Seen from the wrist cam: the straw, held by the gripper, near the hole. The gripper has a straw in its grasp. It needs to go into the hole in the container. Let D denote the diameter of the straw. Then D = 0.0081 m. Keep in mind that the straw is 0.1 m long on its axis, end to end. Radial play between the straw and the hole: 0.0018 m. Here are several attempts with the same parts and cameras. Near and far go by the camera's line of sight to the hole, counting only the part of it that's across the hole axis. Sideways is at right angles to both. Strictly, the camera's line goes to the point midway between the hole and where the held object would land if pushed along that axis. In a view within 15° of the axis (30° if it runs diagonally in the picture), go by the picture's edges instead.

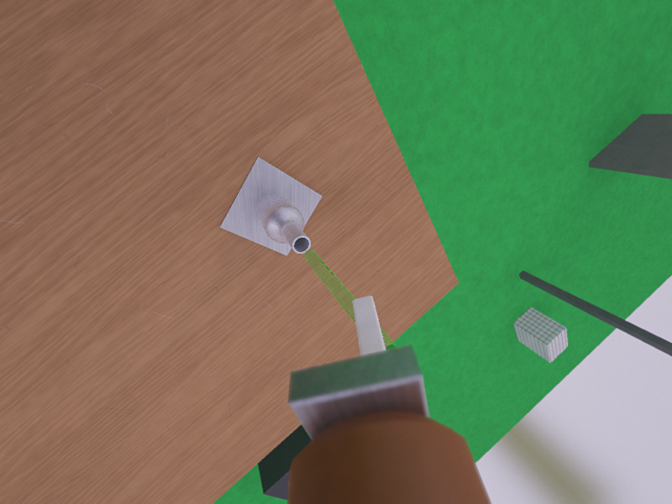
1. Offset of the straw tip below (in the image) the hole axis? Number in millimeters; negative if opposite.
0
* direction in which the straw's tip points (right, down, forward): [-0.42, -0.41, 0.81]
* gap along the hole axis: 18 mm

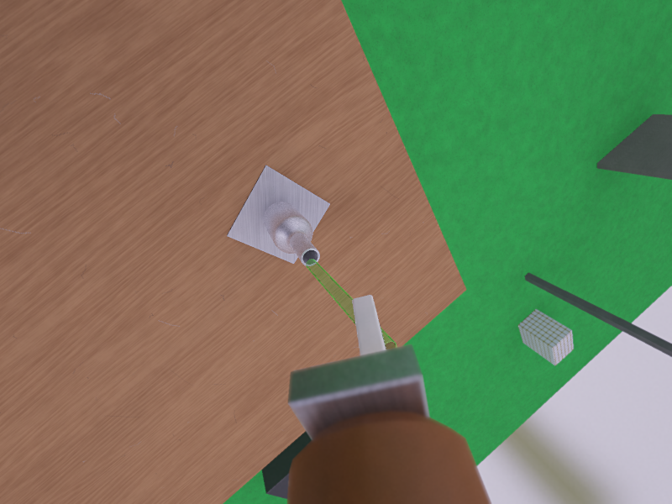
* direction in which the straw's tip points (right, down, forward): [-0.41, -0.33, 0.85]
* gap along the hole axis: 8 mm

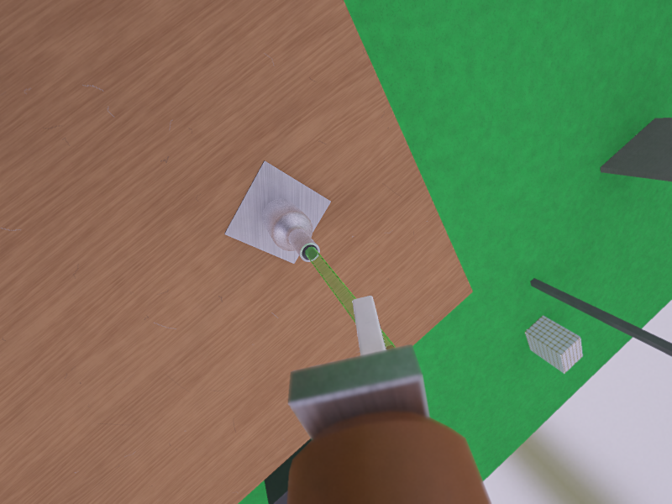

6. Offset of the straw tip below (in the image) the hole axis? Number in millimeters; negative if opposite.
-1
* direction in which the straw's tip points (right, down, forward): [-0.41, -0.43, 0.81]
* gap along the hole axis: 1 mm

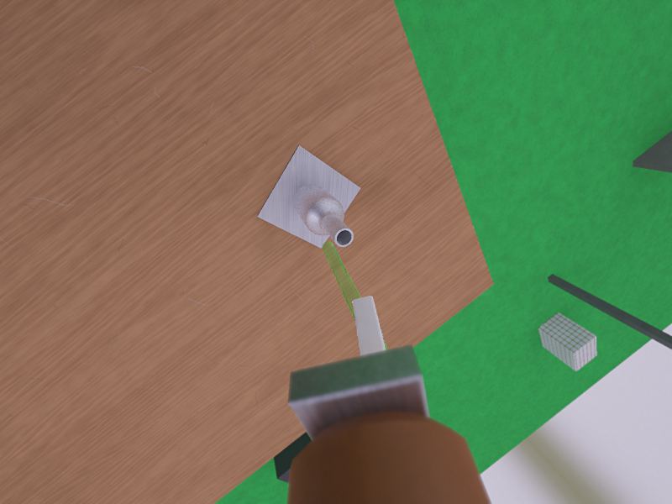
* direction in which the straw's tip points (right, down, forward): [-0.26, -0.48, 0.84]
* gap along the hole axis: 1 mm

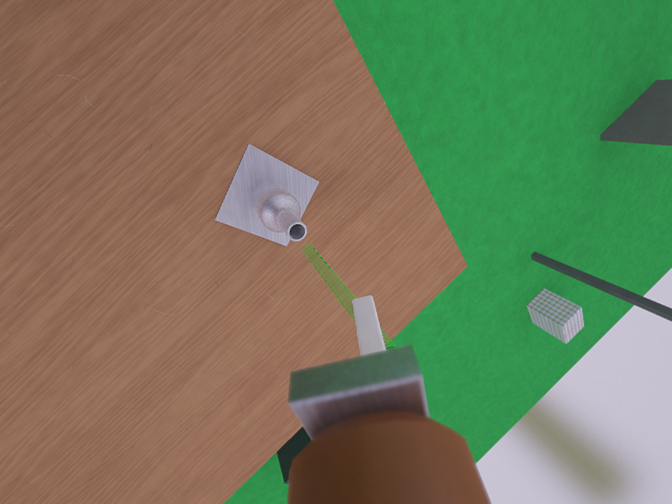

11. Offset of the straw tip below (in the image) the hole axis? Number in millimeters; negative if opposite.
8
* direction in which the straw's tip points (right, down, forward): [-0.43, -0.45, 0.78]
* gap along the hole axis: 14 mm

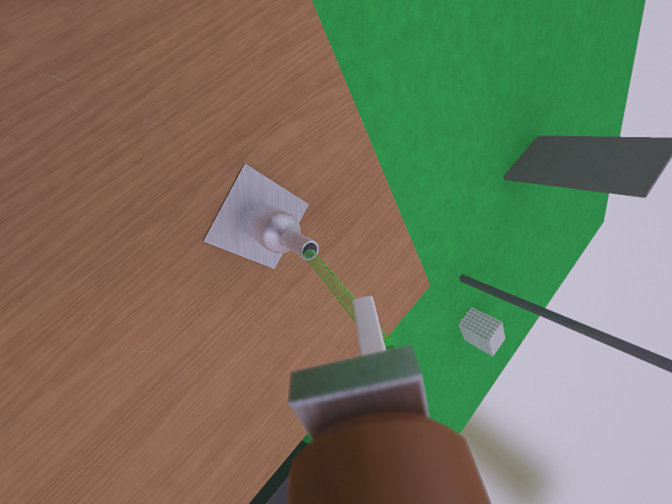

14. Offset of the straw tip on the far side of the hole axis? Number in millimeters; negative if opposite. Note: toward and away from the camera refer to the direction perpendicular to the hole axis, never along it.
-1
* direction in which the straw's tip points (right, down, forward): [-0.42, -0.41, 0.81]
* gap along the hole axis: 3 mm

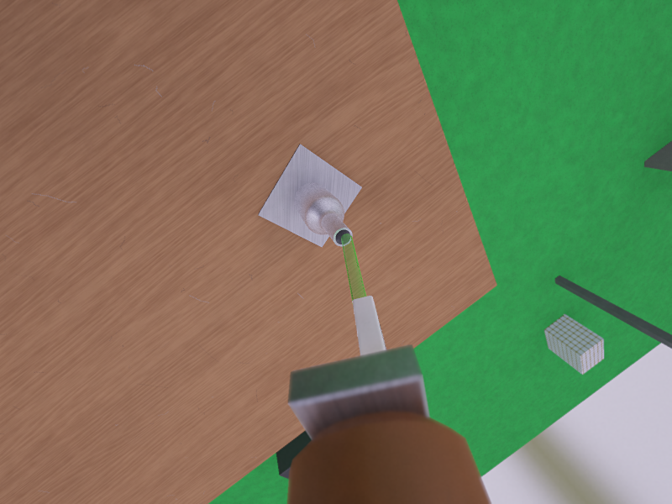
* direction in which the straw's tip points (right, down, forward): [-0.08, -0.54, 0.84]
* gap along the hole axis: 4 mm

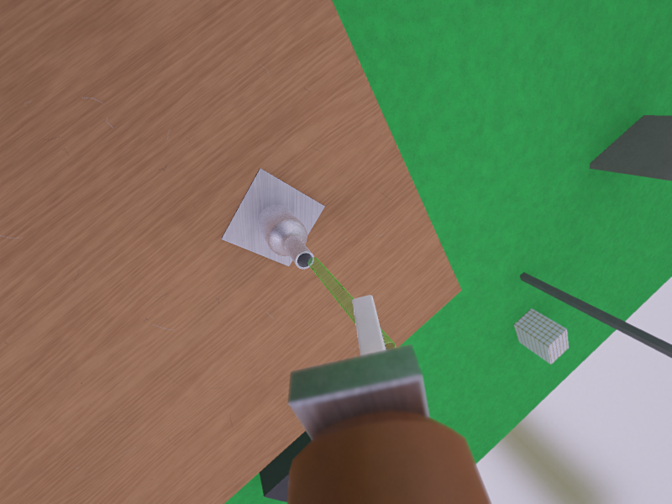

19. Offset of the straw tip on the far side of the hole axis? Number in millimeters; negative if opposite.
0
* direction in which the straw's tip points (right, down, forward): [-0.39, -0.34, 0.86]
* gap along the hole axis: 9 mm
